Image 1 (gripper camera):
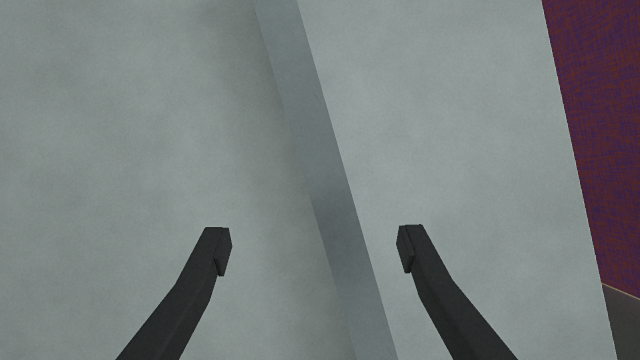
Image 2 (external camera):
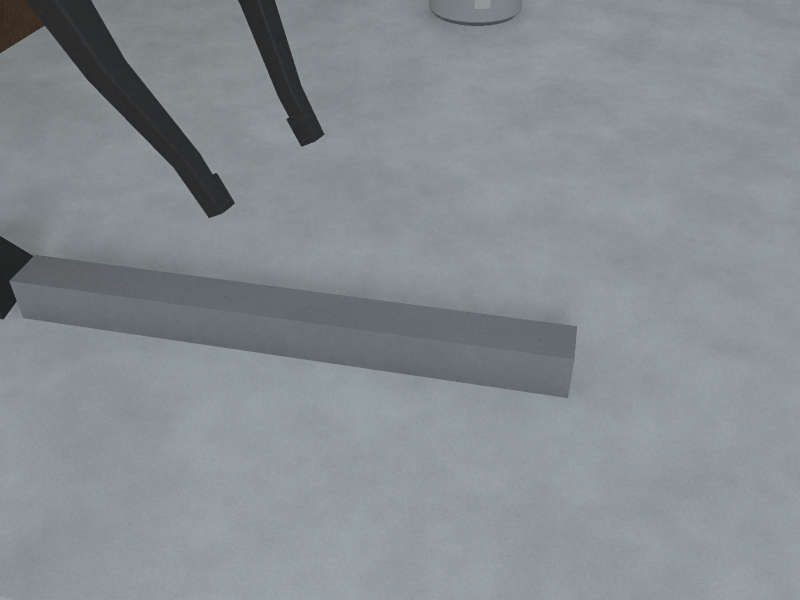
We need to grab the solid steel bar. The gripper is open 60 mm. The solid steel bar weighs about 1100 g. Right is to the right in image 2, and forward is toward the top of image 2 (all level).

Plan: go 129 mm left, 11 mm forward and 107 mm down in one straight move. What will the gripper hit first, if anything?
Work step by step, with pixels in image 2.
Path of the gripper's tip: (270, 173) to (49, 343)
Height above the table: 86 mm to -21 mm
After 132 mm, a finger hits the table at (26, 357).
Answer: The table
